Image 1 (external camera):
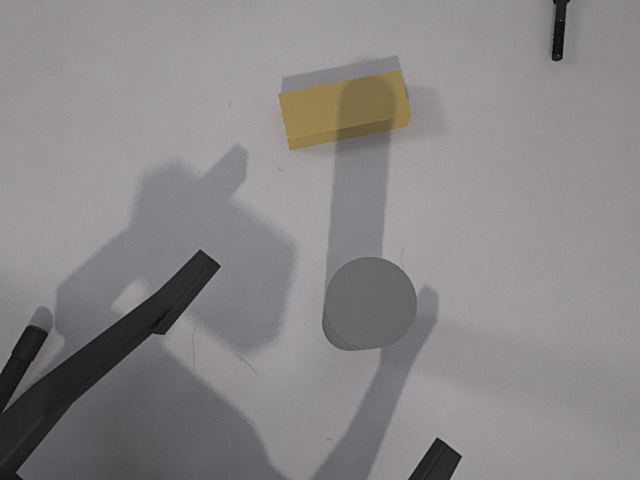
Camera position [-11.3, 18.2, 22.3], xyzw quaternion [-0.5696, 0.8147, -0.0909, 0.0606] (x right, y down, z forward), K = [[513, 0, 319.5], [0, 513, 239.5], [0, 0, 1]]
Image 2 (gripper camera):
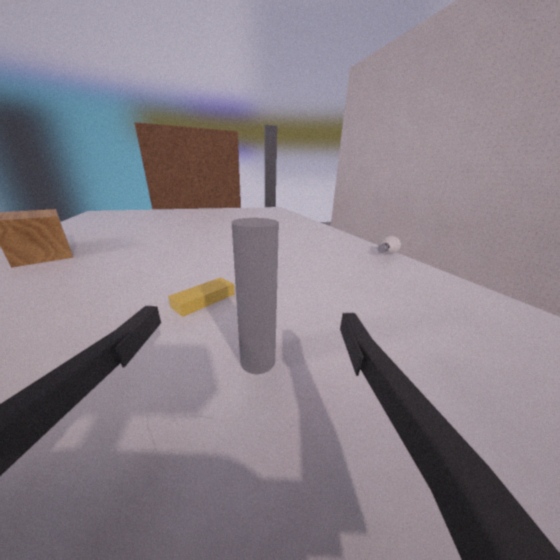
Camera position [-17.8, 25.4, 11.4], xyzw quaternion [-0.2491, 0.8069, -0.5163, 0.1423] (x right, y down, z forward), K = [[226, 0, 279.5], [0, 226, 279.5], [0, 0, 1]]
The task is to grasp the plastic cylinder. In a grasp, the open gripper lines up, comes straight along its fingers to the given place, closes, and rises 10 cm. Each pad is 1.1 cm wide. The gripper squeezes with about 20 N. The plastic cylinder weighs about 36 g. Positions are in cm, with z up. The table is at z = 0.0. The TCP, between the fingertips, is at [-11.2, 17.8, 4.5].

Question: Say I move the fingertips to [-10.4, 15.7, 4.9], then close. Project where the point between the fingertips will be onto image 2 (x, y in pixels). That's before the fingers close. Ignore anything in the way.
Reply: [263, 291]

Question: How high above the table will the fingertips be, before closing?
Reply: 4.9 cm

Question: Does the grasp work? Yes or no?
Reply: Yes
